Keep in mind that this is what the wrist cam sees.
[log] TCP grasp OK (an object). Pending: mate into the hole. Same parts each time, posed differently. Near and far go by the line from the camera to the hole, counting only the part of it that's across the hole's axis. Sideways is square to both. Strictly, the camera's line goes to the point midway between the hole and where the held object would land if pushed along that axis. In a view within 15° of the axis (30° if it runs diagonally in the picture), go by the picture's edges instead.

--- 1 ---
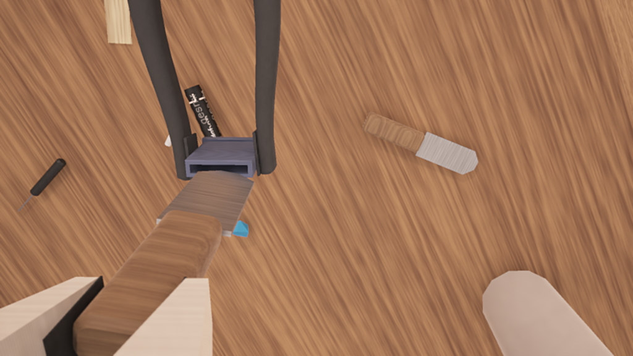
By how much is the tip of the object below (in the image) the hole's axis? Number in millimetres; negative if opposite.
+0.4
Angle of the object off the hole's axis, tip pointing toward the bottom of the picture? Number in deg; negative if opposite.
0

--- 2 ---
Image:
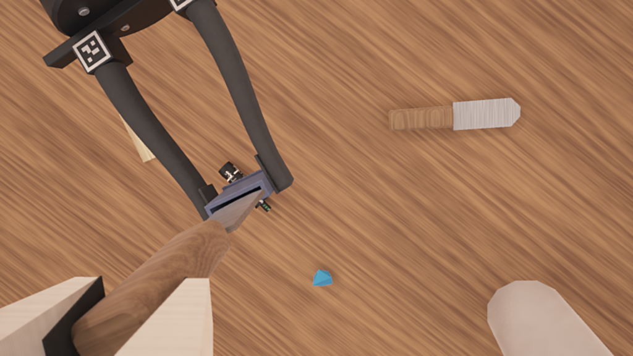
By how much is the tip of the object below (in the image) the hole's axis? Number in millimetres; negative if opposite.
-2.4
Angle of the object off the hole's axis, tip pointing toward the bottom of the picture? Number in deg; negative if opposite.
0

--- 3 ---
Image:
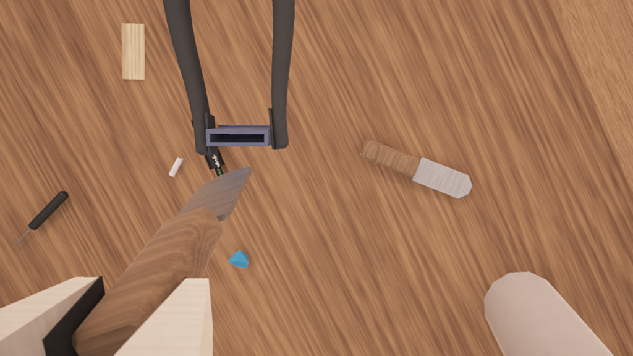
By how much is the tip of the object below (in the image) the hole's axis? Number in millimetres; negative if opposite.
+15.6
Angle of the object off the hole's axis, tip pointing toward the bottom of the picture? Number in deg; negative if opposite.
-11

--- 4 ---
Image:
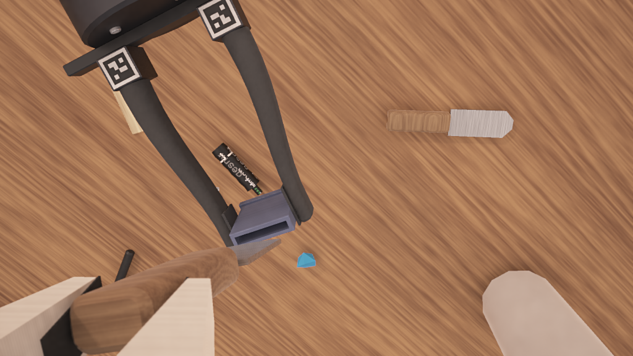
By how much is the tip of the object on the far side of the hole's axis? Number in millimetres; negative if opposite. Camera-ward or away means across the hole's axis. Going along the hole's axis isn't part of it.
+0.1
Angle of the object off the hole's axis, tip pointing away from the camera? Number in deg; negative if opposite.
+17

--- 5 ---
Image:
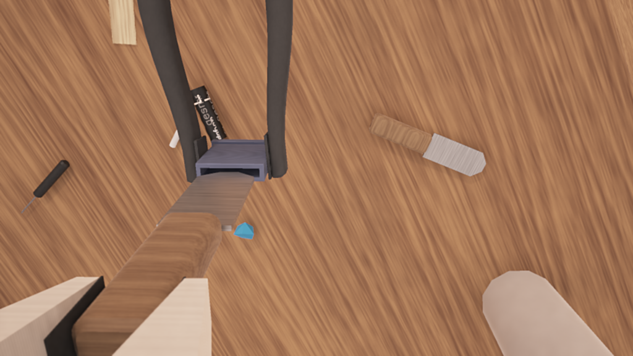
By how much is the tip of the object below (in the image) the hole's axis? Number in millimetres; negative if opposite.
0.0
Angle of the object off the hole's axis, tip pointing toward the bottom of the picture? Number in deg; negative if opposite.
0

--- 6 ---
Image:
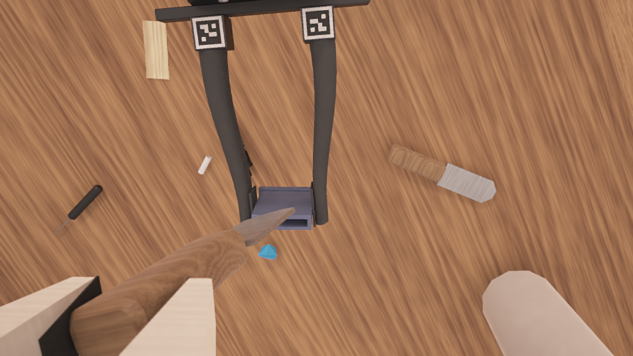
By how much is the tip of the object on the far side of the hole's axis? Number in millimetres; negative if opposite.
-16.2
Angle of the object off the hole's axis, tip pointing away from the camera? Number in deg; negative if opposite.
+8

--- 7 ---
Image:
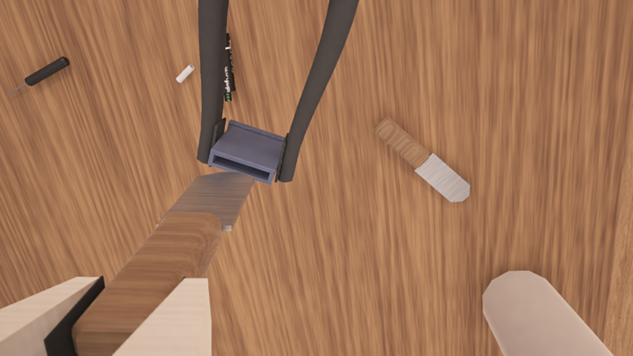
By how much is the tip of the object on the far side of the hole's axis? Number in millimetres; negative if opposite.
+2.2
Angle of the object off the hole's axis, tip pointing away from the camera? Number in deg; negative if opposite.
+7

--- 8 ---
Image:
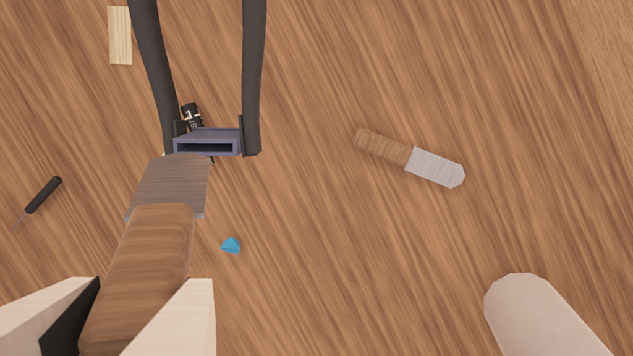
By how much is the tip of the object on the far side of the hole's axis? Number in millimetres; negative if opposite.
+4.5
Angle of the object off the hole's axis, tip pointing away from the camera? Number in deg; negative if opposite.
+4
